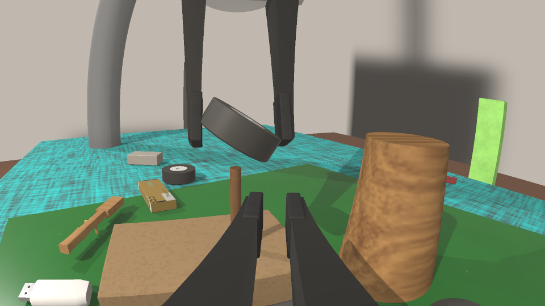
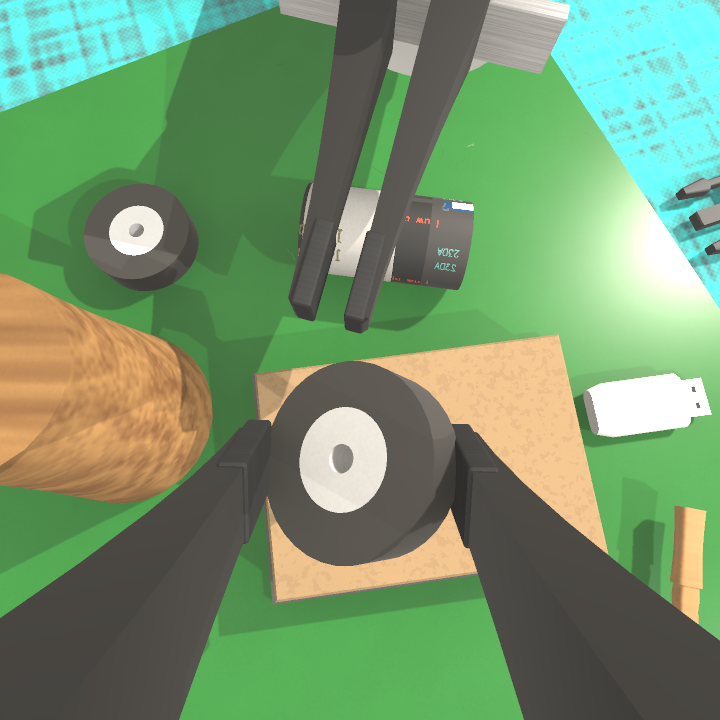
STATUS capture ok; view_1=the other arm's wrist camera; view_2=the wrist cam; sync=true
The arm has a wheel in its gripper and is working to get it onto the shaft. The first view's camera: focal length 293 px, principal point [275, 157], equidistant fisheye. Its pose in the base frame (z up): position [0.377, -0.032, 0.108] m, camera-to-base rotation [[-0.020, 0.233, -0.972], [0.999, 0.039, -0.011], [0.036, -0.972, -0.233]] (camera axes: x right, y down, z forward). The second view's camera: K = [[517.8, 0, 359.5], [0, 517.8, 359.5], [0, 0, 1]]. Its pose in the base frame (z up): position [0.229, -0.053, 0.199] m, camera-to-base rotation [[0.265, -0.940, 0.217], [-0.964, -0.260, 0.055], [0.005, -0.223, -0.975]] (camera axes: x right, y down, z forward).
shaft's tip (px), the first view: [235, 167]
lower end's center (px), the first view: [233, 140]
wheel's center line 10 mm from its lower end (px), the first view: [243, 124]
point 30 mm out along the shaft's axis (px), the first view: [236, 106]
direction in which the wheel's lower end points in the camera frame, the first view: [-0.55, 0.83, 0.11]
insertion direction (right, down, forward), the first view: [-0.04, 0.97, 0.23]
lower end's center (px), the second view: [374, 463]
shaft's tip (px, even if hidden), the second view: [371, 438]
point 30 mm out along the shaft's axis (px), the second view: [375, 426]
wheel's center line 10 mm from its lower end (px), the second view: [350, 459]
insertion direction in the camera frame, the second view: [0.00, 0.22, 0.97]
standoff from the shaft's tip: 12 mm
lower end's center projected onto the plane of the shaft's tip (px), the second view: [373, 464]
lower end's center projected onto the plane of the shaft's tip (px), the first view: [233, 164]
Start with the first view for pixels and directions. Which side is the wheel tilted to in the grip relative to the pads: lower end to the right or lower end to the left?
left
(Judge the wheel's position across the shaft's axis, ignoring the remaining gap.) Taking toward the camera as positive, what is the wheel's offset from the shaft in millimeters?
-6 mm
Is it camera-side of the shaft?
No.
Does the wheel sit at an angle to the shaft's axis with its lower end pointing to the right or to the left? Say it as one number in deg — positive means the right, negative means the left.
-32
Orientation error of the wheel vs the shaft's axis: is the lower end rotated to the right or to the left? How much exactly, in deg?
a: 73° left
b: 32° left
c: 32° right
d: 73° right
b
